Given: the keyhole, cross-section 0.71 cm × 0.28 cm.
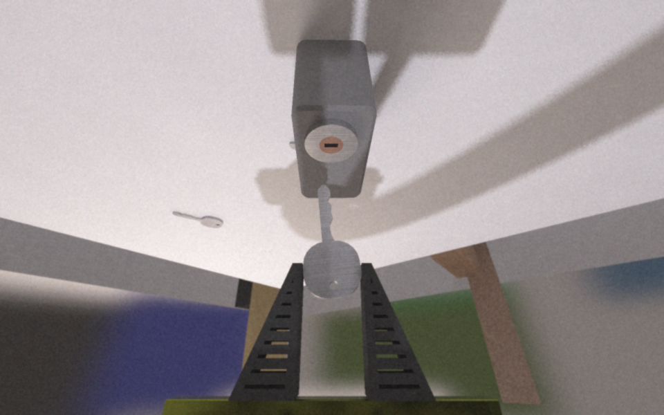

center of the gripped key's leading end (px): (323, 186)
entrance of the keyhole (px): (331, 145)
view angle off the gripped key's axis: 56°
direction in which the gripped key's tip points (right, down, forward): [-0.10, -0.87, 0.48]
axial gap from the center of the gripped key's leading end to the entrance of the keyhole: 17.7 mm
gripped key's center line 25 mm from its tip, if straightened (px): (323, 228)
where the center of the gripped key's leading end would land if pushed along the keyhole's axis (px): (323, 160)
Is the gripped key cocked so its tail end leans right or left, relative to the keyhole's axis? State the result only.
right
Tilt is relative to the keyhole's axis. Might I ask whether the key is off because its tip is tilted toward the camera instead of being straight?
Yes
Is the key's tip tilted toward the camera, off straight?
Yes.
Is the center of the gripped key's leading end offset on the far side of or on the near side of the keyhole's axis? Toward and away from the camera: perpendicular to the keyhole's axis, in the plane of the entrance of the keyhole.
far side
